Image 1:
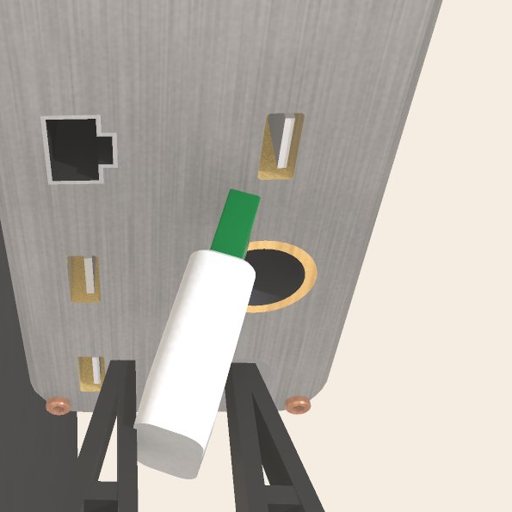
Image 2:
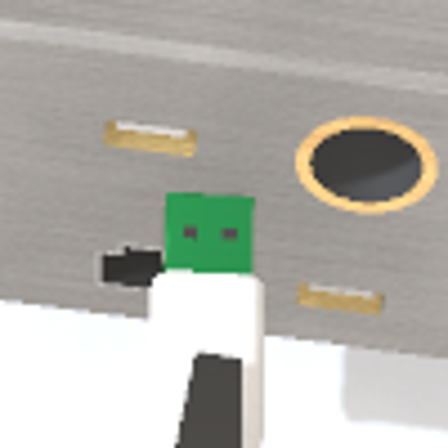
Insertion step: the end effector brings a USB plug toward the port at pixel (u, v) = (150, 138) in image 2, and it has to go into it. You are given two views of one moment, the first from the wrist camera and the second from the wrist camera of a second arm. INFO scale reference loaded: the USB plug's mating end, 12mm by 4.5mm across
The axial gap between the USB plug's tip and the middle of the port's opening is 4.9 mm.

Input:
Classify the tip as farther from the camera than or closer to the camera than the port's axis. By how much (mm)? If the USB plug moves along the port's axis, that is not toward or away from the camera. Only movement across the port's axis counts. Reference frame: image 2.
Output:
5 mm farther
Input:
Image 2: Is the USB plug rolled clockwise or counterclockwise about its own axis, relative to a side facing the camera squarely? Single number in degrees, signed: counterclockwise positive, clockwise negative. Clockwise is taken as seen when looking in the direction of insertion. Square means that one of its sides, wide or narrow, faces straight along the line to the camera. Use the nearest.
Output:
-5.2
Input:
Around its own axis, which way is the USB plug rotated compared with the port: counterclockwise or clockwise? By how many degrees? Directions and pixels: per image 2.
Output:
2.9° clockwise
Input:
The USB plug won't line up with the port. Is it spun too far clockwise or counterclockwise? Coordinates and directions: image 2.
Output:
It's spun 2.9° too far clockwise.
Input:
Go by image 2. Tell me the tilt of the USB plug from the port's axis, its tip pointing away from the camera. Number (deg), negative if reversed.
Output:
-18.8
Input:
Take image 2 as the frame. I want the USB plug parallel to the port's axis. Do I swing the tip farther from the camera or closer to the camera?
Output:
farther
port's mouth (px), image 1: x=280, y=147
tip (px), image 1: x=240, y=216
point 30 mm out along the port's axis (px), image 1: x=315, y=317
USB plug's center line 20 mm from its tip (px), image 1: x=204, y=329
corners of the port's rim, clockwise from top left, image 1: x=266, y=113, x=305, y=112, x=293, y=179, x=257, y=179
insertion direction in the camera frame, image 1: [0.02, -0.72, 0.70]
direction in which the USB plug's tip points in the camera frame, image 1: [0.34, -0.75, 0.57]
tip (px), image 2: x=209, y=199
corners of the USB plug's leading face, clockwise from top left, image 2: x=167, y=191, x=254, y=195, x=250, y=207, x=164, y=203
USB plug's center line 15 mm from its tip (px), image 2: x=207, y=304
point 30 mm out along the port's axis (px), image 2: x=118, y=314
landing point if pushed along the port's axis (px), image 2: x=213, y=172
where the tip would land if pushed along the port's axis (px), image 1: x=237, y=192
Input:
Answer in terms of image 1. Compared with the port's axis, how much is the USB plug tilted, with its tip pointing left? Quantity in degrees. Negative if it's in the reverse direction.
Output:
-19.9
